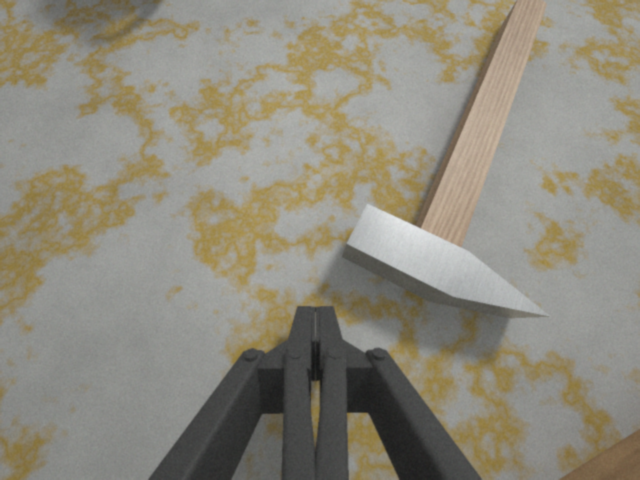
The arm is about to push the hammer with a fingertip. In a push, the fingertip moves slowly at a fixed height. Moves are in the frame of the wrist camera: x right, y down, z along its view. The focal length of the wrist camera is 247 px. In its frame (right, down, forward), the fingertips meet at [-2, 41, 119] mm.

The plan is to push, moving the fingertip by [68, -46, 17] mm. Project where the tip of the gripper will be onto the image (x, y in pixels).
[439, 230]

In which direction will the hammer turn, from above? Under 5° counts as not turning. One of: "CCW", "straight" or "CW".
straight

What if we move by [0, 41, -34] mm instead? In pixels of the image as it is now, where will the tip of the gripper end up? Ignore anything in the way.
[313, 476]

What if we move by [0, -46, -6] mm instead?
[315, 228]

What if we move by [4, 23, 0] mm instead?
[324, 372]

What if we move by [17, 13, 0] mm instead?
[351, 352]
